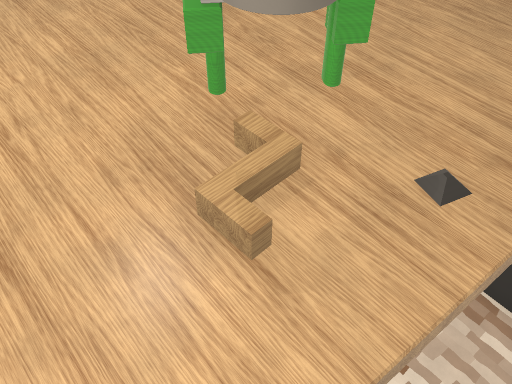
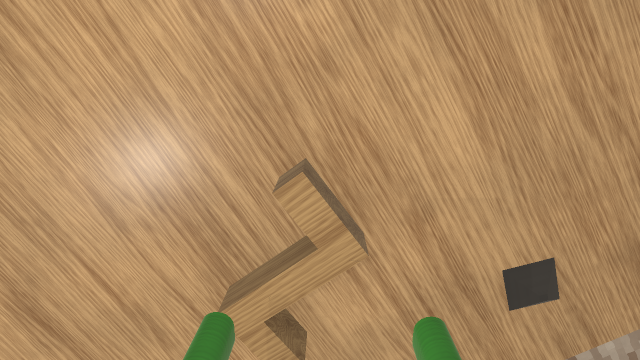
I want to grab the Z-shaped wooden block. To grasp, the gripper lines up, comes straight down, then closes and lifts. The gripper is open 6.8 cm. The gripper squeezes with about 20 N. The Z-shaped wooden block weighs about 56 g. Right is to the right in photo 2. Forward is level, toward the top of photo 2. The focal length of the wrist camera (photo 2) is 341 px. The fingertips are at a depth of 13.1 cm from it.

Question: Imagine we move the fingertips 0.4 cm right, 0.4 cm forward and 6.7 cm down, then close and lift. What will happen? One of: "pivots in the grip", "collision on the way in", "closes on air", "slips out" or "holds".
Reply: holds
